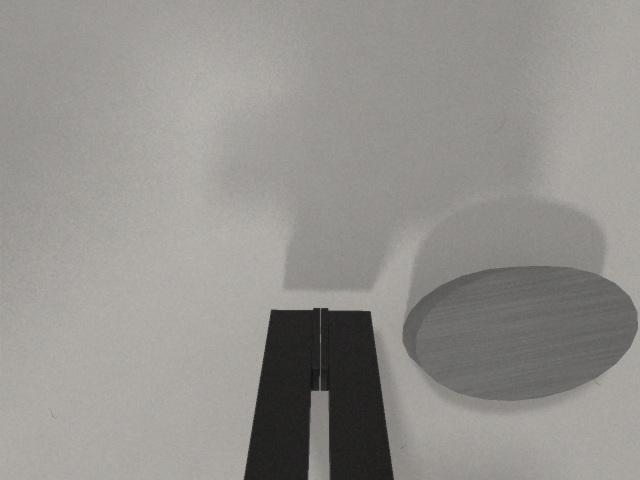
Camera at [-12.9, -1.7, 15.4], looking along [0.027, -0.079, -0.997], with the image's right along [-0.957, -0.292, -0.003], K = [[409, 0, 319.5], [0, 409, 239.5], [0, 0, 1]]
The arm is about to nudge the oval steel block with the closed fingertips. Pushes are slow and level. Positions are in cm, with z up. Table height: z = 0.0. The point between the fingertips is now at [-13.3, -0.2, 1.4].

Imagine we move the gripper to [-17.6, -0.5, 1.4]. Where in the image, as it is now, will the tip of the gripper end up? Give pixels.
[444, 346]

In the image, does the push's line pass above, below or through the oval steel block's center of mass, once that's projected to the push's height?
Below it

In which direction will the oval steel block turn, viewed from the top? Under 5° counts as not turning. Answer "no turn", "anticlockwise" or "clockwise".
anticlockwise
